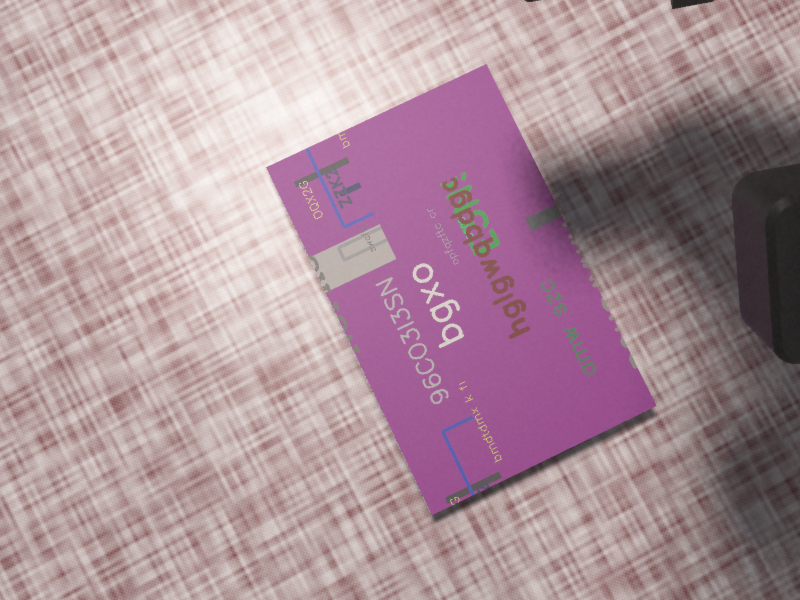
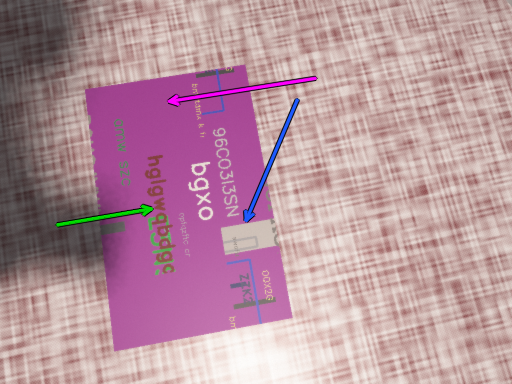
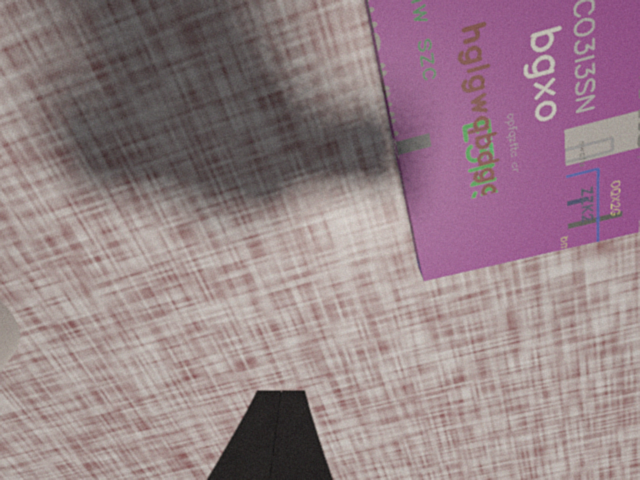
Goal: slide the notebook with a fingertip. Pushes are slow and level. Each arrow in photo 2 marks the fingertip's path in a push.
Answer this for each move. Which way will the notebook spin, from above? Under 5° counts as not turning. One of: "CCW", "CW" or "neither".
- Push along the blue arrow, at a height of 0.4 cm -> CW
